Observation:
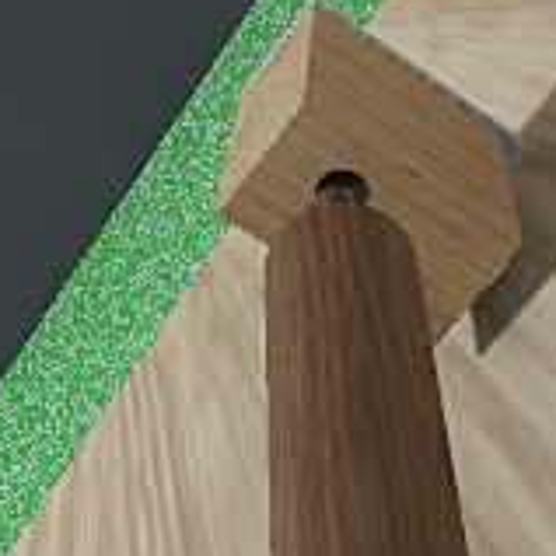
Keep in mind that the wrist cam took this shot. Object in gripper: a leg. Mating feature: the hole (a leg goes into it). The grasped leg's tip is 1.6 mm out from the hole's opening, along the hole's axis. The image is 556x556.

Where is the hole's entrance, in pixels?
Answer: (342, 194)
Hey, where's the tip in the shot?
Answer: (335, 207)
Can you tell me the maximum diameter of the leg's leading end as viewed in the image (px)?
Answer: 48 px
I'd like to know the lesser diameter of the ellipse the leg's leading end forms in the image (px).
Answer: 43 px
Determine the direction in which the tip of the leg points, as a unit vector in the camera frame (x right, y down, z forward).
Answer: [-0.03, -0.32, 0.95]
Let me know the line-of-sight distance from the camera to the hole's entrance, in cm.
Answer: 21.8 cm
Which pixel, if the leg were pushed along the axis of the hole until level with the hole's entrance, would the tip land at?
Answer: (335, 203)
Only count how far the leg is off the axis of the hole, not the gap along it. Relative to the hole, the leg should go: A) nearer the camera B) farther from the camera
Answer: A
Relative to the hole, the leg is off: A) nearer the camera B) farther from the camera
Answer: B
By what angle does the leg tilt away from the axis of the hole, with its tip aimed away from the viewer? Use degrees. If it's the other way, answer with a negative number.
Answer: 0.7
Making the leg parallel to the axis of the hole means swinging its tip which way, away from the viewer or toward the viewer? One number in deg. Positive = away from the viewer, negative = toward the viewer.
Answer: -0.7
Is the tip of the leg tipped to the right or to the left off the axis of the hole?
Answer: Left
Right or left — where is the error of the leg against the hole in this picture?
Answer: Left
